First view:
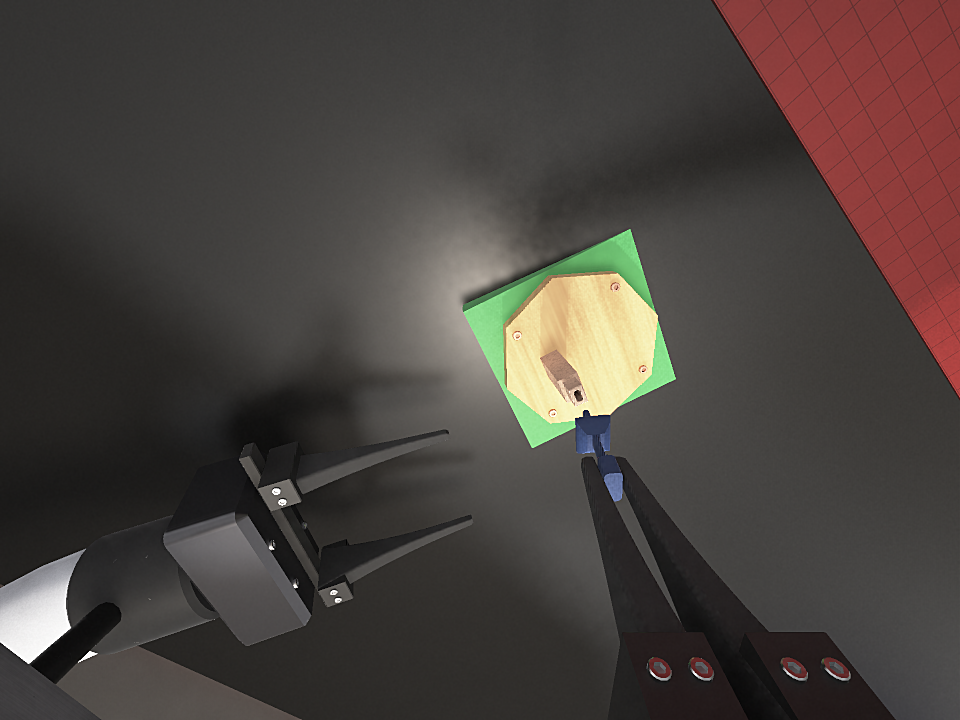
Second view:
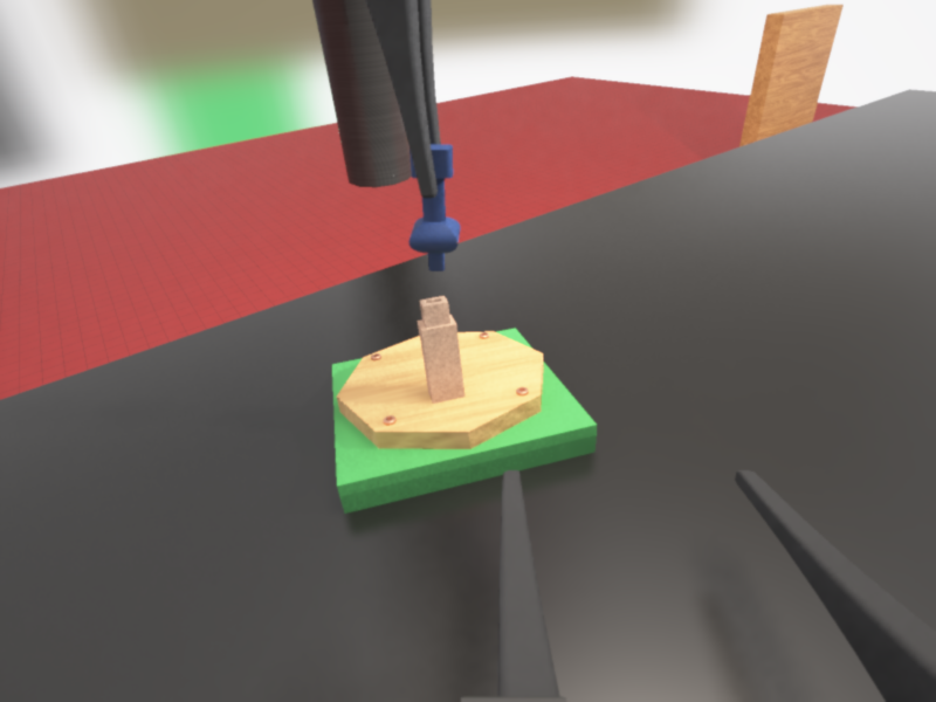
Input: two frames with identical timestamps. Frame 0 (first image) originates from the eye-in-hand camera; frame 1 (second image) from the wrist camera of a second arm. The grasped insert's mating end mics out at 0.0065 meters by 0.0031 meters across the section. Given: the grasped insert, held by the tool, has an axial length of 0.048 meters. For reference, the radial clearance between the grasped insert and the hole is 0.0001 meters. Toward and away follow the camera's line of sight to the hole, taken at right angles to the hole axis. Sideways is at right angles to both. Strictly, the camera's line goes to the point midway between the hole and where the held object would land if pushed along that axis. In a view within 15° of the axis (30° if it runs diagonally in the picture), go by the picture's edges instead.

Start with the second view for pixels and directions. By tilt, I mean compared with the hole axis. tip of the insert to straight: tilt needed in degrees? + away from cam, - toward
-10°

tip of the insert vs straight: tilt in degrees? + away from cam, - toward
+10°

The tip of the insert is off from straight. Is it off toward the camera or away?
away

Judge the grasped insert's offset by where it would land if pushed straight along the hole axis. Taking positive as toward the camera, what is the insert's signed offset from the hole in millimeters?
+2.2 mm

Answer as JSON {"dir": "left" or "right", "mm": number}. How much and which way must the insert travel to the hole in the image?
{"dir": "left", "mm": 3.1}

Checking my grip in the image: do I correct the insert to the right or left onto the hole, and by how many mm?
Left, 3.1 mm

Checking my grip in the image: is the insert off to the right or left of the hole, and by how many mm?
Right, 3.1 mm

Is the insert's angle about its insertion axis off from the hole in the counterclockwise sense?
No.

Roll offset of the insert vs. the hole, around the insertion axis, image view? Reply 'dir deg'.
cw 17

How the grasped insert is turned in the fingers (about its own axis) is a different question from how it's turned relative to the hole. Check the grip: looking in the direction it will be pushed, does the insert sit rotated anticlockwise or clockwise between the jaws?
It sits rotated anticlockwise between the jaws.

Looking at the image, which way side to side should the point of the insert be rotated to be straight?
Right

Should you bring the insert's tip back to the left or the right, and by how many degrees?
The right, 4°

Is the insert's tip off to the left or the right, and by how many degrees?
The left, 4°
